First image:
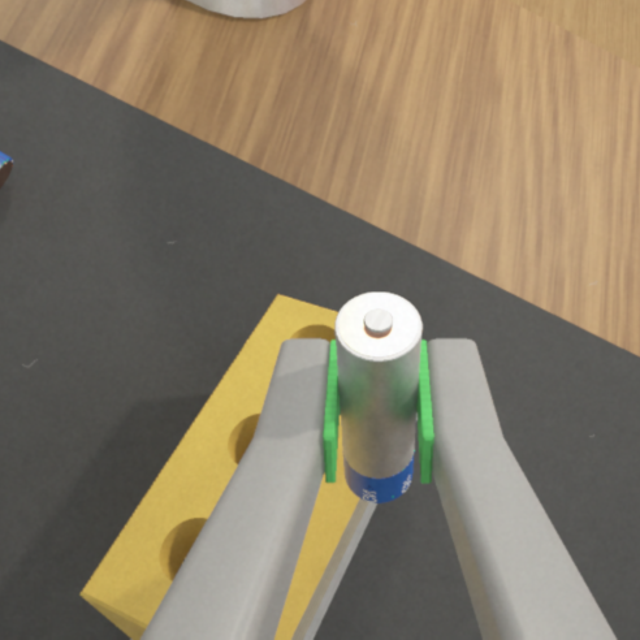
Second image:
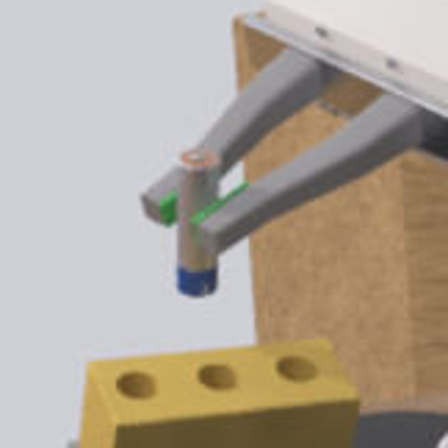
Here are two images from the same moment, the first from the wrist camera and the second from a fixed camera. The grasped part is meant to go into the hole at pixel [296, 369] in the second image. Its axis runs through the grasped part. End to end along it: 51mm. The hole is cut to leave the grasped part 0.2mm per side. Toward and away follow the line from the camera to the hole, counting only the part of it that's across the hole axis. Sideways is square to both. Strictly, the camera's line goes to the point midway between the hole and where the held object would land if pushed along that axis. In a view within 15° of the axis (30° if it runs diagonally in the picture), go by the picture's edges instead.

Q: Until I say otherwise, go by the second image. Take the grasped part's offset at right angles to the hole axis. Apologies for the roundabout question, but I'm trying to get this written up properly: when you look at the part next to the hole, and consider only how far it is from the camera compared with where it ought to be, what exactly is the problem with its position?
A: It's too far from the camera
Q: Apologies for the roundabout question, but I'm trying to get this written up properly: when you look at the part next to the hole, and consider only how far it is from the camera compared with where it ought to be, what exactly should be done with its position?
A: Move it closer to the camera
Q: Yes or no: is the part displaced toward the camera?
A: No
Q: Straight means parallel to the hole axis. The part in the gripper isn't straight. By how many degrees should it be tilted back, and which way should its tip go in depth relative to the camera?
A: 4°, tip away from the camera
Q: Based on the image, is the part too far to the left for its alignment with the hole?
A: Yes
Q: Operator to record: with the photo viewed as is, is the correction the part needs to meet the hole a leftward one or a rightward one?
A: Rightward
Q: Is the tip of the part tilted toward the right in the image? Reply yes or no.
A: yes
